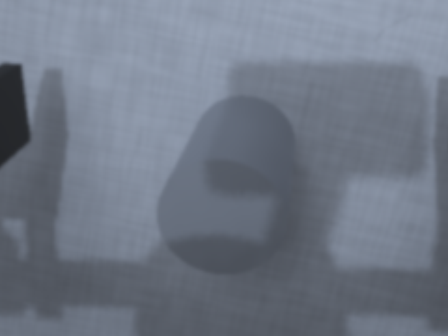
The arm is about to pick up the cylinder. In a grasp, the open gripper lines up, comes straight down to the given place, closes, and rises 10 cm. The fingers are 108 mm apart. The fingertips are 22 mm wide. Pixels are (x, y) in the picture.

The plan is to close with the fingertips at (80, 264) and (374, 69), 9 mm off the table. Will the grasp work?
Yes.
